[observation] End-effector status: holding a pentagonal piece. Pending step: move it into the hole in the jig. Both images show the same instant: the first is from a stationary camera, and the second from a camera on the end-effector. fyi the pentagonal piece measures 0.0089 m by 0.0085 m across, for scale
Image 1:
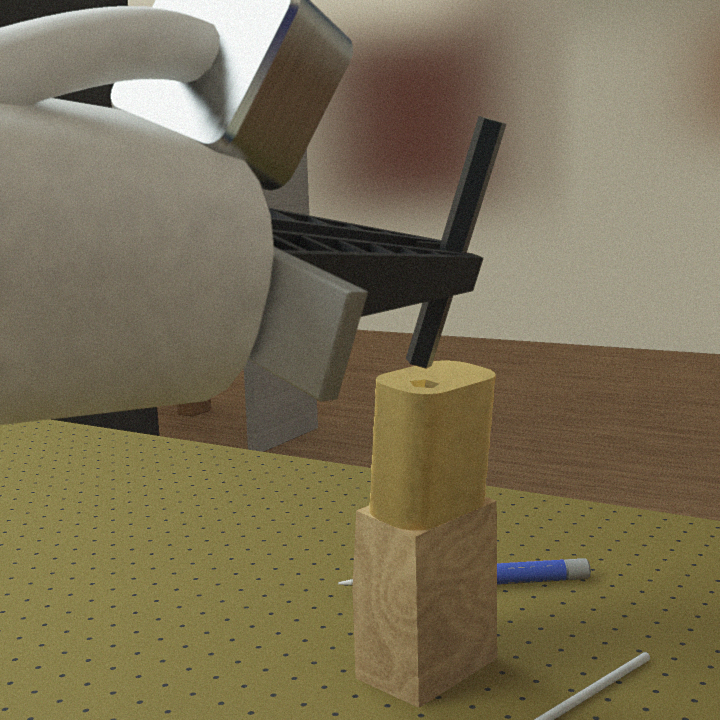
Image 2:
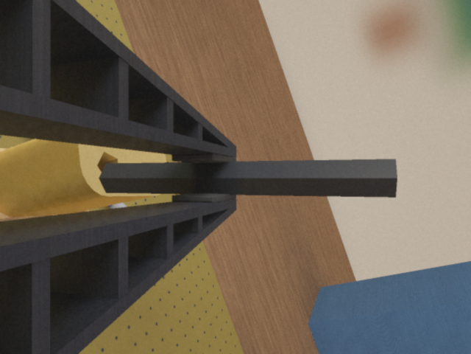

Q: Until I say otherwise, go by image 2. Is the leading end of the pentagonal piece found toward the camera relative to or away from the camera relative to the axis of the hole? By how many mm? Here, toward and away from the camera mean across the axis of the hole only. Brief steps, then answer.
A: Image 2: tip at (109, 178), hole at (109, 166)
Image 1: tip at (418, 363), hole at (424, 383)
Let g be the gap along the axis, d the offset away from image 2's camera, and s the offset downward in image 2
s ≈ 3.6 mm
In image 2 it looks -1.1 mm out along the axis: 0.73 g + 0.68 d - 0.01 s = -1.1
In image 1 it looks 6.5 mm out along the axis: 0.96 g + 0.26 d - 0.12 s = 6.5
Solving: g = 10.8 mm, d = -13.1 mm
=> toward, 13.1 mm
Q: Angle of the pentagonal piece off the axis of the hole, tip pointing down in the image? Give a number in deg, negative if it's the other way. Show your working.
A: Tip at (109, 178)
50 mm back along its center line: (270, 178)
If it were straight, that would be at (259, 139)
The difference has a component of 40.9 px down in the image
At about 3.95 px/mm, that's 40.9 / 3.95 = 10.4 mm
Its rear end leans asin(10.4 / 50) = 12° that way, so its tip points up in the image
=> -12
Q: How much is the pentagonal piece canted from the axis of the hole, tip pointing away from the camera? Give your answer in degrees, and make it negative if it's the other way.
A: -5
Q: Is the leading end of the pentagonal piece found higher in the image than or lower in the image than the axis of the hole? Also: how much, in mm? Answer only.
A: lower, 3.6 mm
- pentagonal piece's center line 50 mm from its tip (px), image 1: (463, 215)
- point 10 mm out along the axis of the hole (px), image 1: (426, 355)
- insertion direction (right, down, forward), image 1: [-0.05, 0.96, 0.26]
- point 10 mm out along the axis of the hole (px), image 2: (131, 160)
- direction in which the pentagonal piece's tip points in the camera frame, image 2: [-0.95, 0.00, 0.32]
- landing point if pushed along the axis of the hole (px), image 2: (83, 184)
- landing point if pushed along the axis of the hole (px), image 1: (416, 394)
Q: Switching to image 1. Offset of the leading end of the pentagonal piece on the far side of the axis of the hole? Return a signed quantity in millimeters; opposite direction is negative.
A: -13.2
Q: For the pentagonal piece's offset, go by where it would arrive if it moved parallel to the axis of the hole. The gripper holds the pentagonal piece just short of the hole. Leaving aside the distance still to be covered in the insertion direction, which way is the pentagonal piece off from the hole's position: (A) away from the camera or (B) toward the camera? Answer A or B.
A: B
